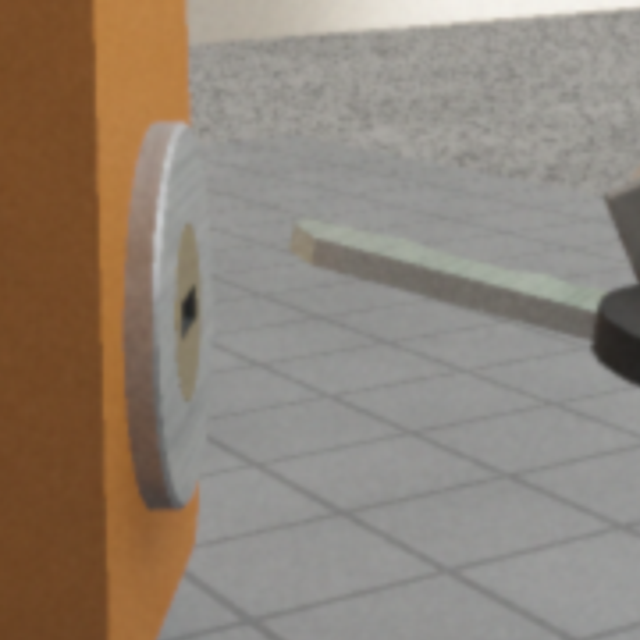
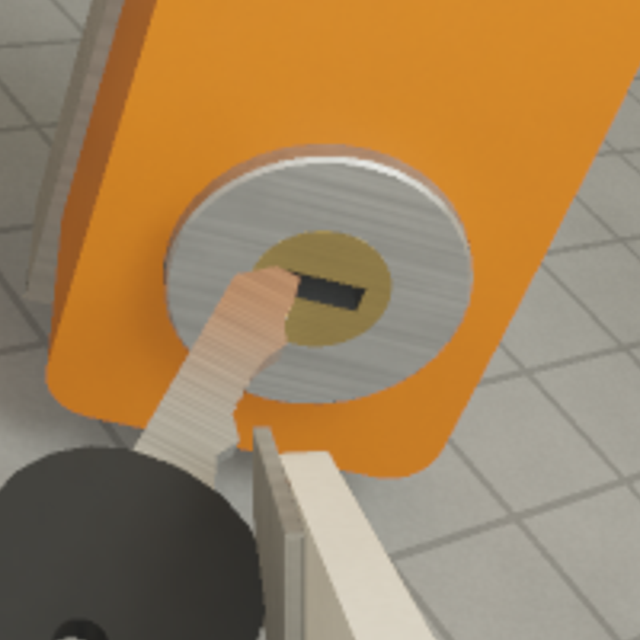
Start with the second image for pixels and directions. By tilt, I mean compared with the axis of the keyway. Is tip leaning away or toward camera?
toward
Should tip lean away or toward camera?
away
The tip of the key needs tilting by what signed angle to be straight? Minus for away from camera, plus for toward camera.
-2.8°
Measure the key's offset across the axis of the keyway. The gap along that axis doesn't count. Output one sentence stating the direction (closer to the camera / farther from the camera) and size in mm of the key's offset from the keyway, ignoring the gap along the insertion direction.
The key is 8.6 mm closer to the camera.
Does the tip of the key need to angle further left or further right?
Further left
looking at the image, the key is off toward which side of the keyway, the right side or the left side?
the left side
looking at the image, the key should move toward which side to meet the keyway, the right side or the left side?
the right side
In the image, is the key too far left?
Yes
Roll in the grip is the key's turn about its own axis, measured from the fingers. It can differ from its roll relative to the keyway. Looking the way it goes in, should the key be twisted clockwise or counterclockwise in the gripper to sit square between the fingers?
It should be twisted counterclockwise in the gripper.
